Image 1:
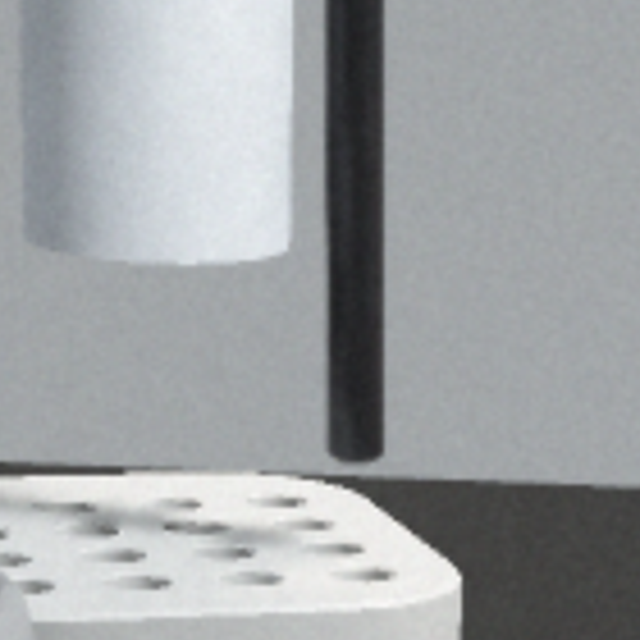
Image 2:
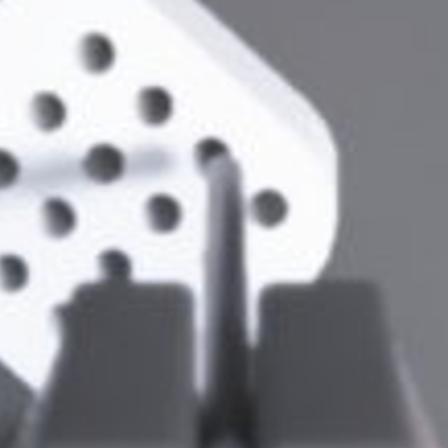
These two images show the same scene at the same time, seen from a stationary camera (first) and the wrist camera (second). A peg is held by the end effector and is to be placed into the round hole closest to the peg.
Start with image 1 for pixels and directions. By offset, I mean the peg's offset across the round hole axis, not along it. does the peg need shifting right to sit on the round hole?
no
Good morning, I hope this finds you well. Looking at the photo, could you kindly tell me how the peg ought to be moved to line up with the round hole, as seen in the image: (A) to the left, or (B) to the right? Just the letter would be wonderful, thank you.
A
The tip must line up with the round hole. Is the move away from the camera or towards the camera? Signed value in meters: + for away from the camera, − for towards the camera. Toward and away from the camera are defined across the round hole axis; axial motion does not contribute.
0.0014
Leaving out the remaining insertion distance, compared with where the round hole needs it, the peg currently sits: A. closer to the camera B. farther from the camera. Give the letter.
A
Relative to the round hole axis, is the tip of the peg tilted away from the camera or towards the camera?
Away
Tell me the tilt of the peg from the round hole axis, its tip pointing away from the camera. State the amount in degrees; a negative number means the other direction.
9
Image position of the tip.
[355, 457]
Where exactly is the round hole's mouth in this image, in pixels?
[331, 547]
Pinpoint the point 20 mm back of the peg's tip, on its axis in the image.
[355, 203]
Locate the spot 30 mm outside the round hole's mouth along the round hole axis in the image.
[338, 157]
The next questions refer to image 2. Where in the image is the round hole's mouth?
[210, 157]
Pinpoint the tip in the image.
[226, 172]
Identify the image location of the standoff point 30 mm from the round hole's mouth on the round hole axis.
[186, 208]
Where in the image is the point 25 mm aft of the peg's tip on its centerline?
[226, 256]
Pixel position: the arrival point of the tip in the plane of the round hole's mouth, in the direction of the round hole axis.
[230, 160]
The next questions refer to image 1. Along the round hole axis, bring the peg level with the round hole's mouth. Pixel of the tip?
[353, 552]
